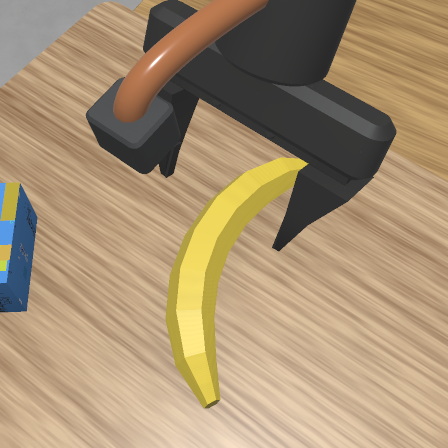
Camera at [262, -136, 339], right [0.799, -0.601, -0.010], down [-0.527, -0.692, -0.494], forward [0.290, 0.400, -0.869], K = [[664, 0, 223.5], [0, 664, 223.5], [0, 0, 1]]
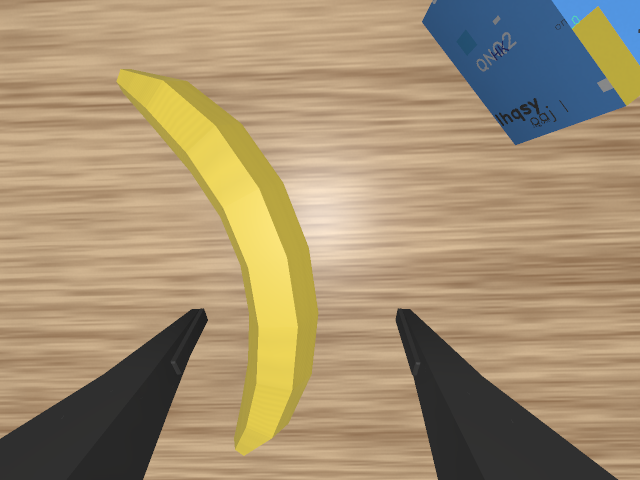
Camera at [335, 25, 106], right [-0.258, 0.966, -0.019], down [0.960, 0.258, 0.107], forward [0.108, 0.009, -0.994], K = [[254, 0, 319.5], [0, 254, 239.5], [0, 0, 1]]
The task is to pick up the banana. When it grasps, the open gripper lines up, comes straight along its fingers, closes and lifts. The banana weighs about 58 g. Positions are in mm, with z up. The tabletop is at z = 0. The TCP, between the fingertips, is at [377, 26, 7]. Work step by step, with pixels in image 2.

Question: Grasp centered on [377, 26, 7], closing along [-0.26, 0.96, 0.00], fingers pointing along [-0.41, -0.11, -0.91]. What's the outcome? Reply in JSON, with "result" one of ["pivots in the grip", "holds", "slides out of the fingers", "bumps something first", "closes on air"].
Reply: Open fingertips: [206, 313] and [396, 313]
Their height above the table: 7 mm
Way in: clear.
The fingers overlap it by 19 mm from their tips.
Width at the pads: 26 mm
Once gripped, the pads press on it head-on.
Weight: about 58 g
Center of mass: [251, 262]
The pads can hold that.
Answer: {"result": "holds"}
